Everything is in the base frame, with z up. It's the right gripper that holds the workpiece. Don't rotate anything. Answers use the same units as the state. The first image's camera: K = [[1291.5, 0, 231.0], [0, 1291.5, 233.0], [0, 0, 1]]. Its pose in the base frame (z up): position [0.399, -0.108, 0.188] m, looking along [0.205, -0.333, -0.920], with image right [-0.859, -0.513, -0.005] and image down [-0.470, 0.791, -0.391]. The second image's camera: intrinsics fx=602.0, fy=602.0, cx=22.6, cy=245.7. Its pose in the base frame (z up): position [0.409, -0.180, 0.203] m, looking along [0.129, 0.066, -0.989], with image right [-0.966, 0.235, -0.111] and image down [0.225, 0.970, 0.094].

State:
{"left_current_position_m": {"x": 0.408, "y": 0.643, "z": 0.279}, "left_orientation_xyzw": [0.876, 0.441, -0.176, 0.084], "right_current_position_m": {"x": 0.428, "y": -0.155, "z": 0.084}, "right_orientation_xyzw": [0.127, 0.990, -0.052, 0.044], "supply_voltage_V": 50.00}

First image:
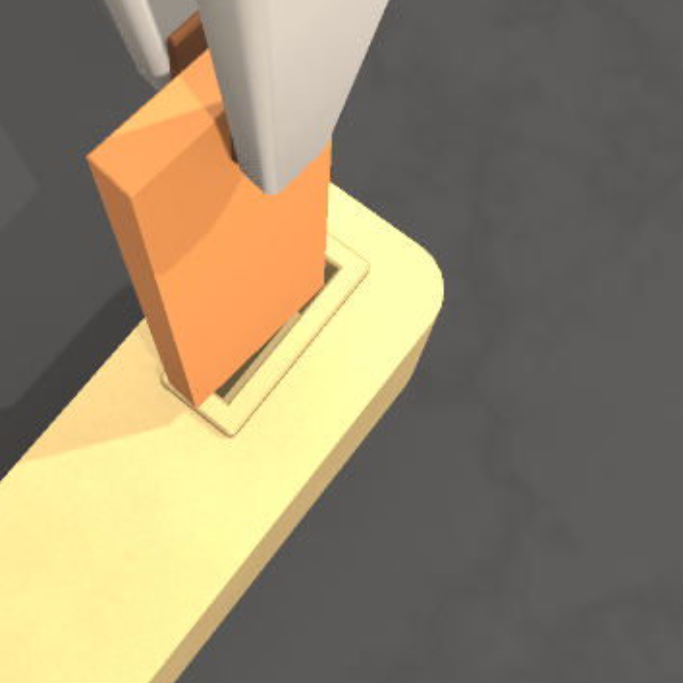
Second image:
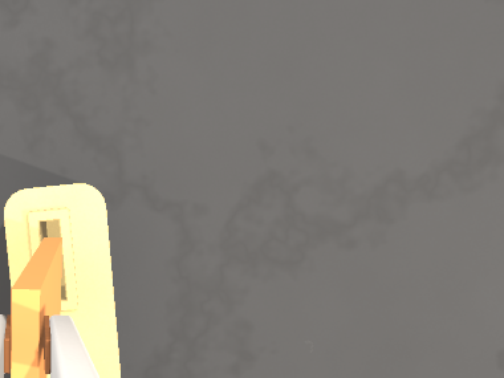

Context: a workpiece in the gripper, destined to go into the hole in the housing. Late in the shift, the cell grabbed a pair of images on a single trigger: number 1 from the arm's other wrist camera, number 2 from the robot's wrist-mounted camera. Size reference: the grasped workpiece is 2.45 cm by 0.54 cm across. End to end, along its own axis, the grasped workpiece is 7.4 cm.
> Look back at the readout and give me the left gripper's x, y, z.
{"x": 0.408, "y": 0.643, "z": 0.279}
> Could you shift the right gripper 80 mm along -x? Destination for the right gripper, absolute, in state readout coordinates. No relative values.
{"x": 0.348, "y": -0.155, "z": 0.084}
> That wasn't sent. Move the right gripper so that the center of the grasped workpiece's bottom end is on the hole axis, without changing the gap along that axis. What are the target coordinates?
{"x": 0.427, "y": -0.159, "z": 0.084}
